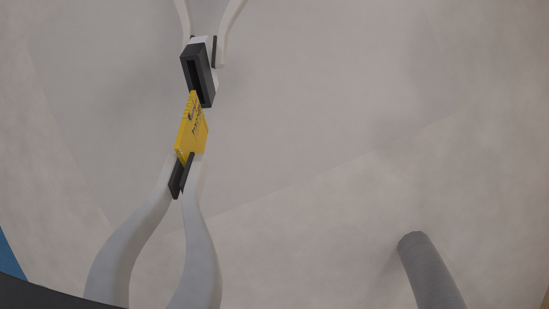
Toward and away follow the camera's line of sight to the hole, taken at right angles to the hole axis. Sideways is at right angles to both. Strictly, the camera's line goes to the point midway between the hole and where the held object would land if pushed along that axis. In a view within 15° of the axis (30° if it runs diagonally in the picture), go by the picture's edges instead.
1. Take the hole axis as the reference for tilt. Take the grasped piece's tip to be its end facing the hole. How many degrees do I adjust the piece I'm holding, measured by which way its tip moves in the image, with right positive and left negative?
3°
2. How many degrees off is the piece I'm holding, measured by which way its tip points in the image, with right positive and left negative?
-3°
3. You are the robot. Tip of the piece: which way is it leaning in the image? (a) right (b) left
b
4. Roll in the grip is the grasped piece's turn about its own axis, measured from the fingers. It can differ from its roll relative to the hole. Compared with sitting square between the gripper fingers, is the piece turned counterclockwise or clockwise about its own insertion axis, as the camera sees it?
Counterclockwise
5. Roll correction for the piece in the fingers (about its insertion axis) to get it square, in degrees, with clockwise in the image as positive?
4°
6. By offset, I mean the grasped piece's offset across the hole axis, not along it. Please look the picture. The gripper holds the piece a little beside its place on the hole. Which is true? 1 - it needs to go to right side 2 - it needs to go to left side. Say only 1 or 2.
2
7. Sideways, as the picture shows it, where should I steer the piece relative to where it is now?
Further left
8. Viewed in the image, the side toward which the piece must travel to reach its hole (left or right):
Left
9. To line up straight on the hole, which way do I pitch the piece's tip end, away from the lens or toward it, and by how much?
Away from the lens, 5°
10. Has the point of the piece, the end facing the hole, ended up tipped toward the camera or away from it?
Toward the camera
